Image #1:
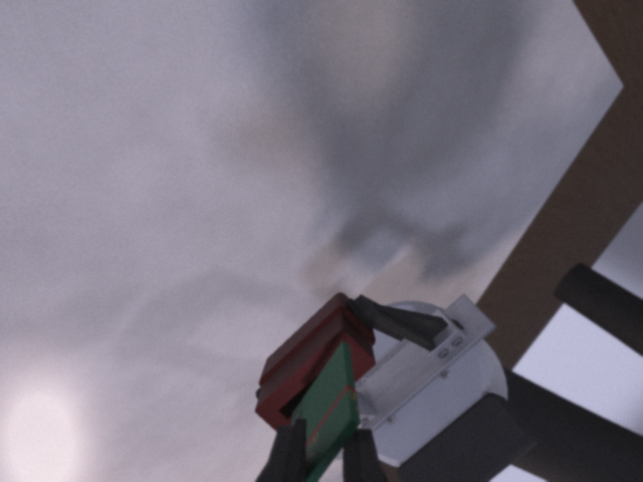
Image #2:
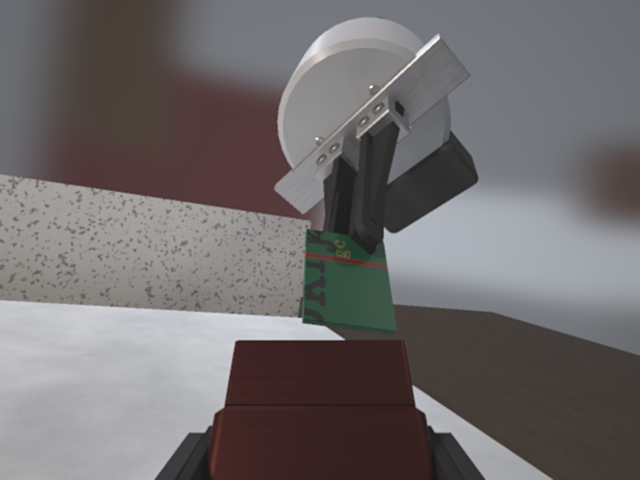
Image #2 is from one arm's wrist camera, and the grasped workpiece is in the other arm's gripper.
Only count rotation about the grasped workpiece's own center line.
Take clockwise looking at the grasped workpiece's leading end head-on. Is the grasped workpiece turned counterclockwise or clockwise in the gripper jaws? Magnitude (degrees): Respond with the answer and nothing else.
31° counterclockwise

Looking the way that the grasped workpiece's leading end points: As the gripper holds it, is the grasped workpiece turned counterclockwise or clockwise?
Clockwise
